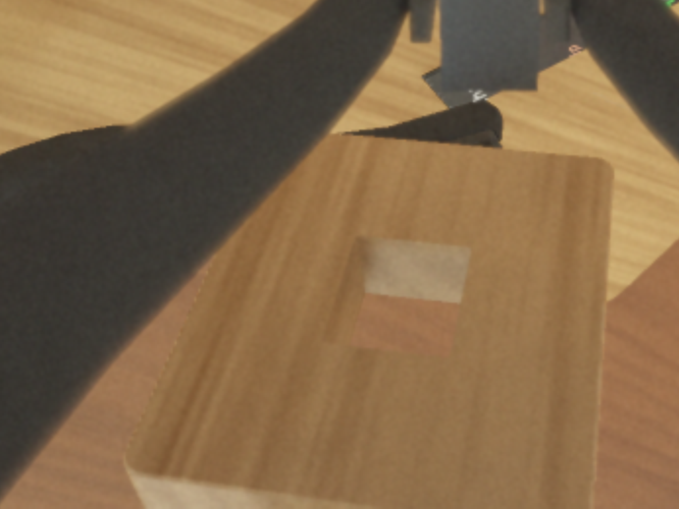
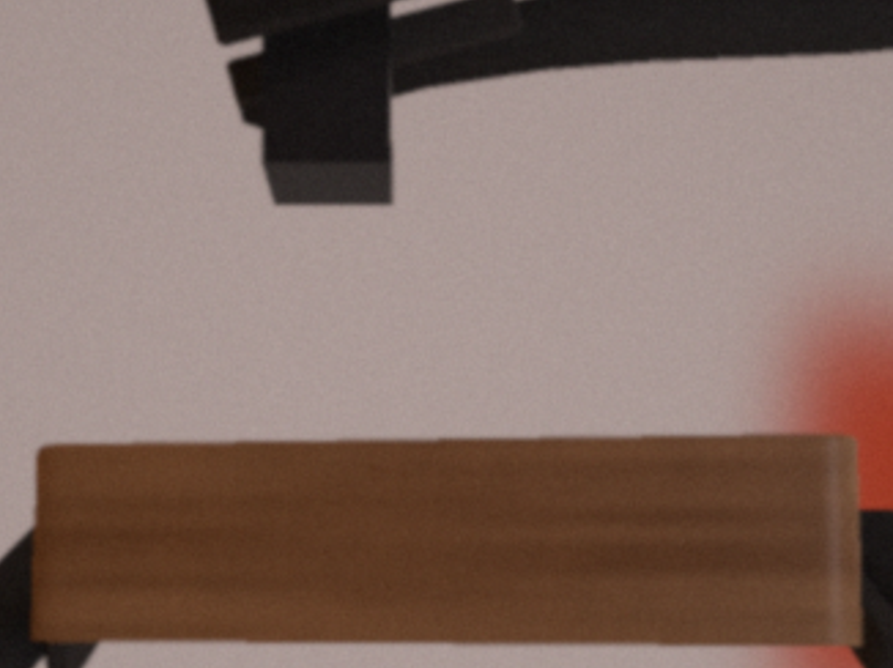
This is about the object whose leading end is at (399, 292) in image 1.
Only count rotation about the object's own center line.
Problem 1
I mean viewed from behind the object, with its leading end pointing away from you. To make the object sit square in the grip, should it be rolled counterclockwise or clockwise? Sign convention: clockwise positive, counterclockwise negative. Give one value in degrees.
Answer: 6
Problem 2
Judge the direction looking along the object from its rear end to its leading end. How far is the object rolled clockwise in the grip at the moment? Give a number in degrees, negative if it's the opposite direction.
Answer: -6
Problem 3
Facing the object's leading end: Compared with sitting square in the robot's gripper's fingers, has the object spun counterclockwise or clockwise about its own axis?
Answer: clockwise
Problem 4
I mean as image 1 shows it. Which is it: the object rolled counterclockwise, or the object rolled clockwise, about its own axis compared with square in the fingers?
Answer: clockwise
